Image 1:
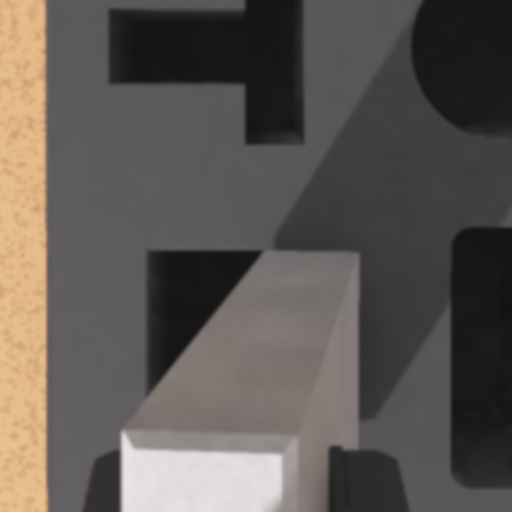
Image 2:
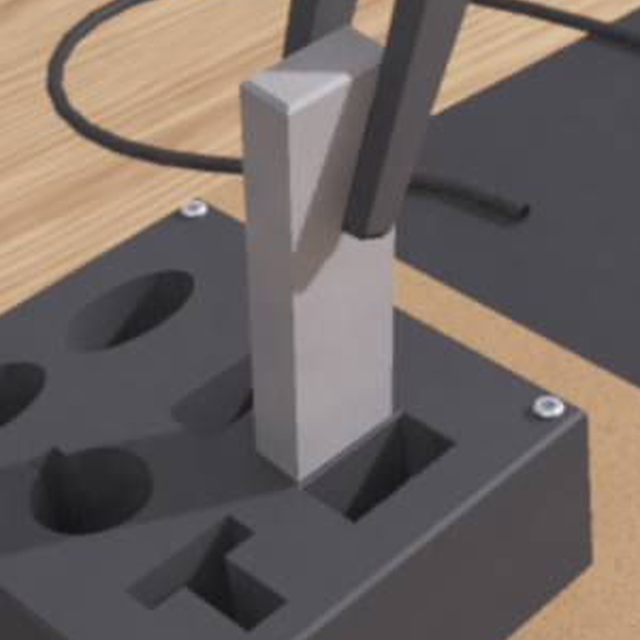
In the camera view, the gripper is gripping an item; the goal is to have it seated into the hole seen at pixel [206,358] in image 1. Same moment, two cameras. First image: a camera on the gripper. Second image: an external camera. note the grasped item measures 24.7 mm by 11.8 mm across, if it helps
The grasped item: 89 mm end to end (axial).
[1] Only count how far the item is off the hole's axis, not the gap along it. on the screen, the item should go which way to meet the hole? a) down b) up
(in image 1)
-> a
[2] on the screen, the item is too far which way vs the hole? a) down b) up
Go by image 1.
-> b
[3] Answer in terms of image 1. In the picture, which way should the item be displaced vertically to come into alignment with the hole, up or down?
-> Down
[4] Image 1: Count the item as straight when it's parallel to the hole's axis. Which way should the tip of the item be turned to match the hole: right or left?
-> Left
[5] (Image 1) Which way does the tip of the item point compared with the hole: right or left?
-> Right
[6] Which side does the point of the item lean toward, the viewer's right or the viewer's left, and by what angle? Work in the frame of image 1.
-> The viewer's right, 7.1°
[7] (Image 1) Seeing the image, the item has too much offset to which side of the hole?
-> The right
